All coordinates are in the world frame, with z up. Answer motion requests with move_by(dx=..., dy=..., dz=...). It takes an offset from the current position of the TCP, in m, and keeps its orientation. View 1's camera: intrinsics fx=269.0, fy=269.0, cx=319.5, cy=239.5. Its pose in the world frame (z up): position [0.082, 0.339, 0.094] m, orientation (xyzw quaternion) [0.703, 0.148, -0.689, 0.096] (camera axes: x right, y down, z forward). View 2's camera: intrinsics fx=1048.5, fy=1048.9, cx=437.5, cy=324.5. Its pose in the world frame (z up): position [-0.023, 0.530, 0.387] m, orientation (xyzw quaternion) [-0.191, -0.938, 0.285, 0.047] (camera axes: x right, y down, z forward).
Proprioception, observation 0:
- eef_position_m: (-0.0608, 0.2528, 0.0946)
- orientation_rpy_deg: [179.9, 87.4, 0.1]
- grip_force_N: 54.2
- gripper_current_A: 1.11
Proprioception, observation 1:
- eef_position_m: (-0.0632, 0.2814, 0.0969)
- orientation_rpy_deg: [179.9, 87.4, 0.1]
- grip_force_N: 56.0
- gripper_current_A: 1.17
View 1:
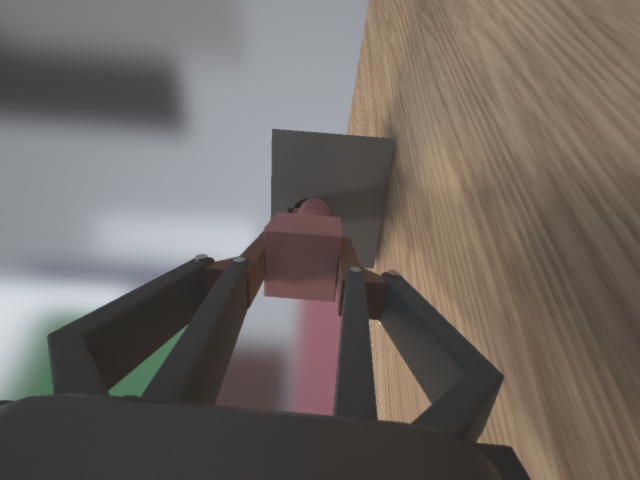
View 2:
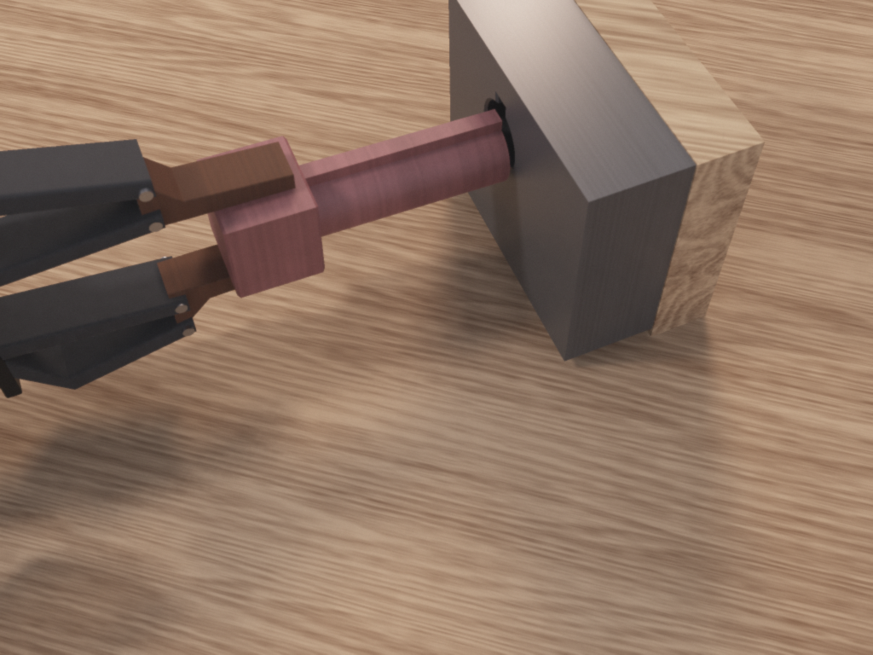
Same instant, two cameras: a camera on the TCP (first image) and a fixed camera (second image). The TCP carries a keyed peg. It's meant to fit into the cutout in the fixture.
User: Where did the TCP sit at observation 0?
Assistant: (-0.0608, 0.2528, 0.0946)
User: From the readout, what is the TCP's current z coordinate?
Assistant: 0.0969 m
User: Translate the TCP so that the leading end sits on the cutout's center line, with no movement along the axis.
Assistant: move_by(dx=0.0000, dy=-0.0015, dz=0.0049)
